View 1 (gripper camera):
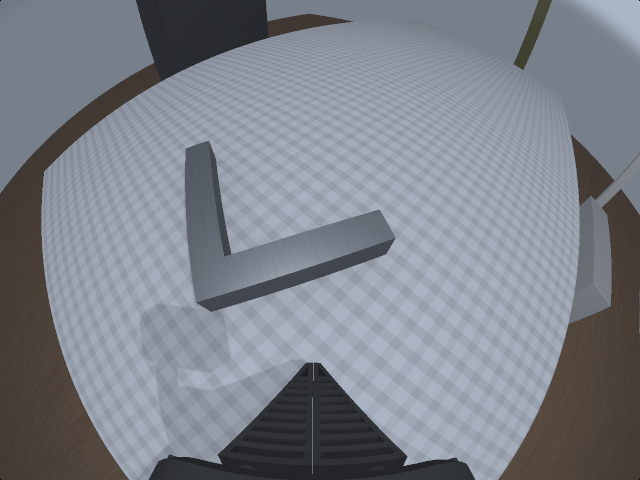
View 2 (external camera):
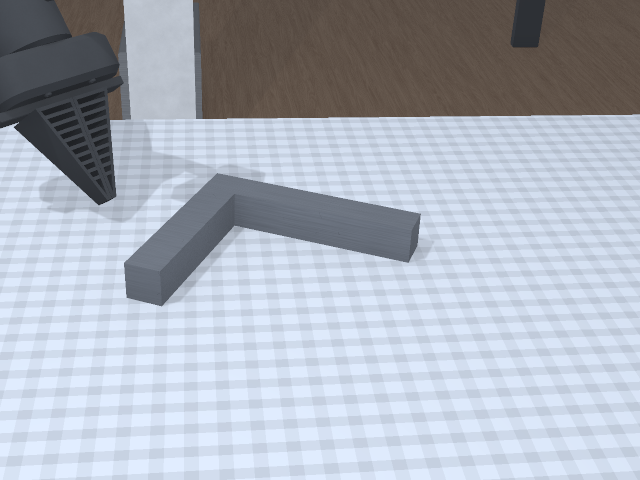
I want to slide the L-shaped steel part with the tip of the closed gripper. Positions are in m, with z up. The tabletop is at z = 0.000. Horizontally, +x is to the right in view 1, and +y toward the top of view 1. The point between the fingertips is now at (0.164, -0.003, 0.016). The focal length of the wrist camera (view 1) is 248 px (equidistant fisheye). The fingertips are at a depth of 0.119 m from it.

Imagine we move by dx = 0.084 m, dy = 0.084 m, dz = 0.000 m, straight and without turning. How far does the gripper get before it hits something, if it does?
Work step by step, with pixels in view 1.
Path of the gripper's tip: (313, 371) to (434, 236)
Height above the table: 0.016 m to 0.016 m
Nothing is in the way.
Answer: All the way
